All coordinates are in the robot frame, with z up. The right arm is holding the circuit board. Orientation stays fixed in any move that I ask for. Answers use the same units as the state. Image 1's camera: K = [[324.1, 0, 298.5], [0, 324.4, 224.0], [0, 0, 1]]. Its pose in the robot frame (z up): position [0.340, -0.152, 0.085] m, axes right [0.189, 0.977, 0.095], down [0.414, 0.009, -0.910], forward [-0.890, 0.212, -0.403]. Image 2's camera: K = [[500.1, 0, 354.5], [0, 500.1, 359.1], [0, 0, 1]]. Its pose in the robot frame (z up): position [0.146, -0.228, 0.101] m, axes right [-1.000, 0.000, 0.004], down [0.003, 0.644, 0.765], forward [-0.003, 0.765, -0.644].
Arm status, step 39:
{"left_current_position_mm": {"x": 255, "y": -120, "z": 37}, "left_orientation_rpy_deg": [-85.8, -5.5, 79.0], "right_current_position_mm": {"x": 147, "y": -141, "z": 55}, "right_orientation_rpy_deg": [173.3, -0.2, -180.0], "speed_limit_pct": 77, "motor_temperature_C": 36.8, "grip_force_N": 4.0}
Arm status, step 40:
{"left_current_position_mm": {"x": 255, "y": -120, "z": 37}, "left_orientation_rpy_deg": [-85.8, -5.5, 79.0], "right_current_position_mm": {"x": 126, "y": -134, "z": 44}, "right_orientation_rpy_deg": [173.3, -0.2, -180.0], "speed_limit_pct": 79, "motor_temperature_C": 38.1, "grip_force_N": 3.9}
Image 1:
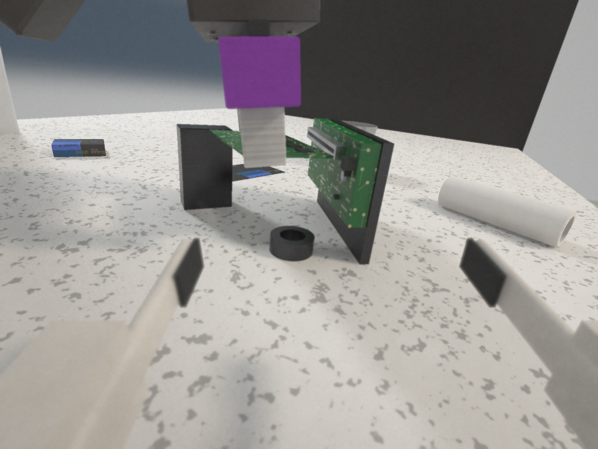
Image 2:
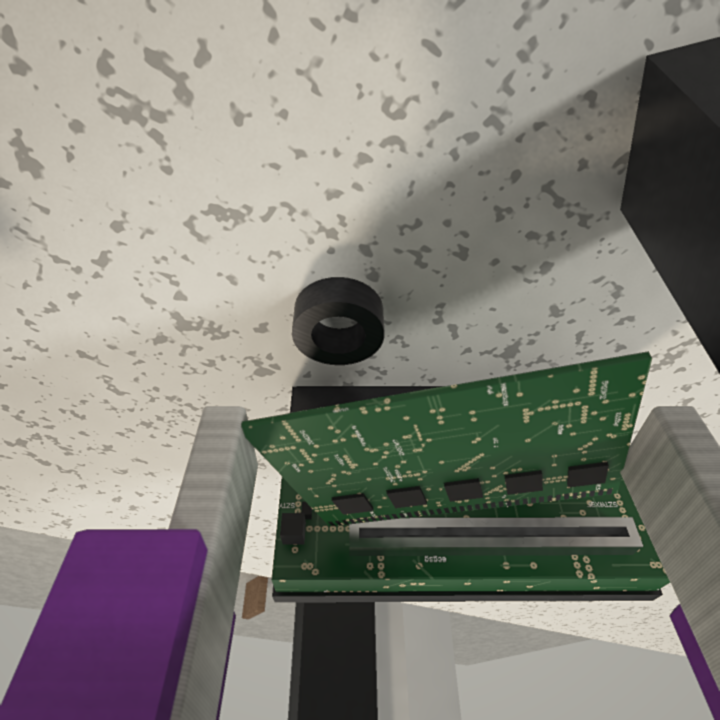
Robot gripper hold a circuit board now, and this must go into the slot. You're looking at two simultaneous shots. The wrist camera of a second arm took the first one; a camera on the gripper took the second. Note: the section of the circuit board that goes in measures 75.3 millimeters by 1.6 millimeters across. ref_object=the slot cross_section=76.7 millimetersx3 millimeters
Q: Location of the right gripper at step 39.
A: {"x": 147, "y": -141, "z": 55}
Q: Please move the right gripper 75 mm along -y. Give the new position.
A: {"x": 126, "y": -209, "z": 44}
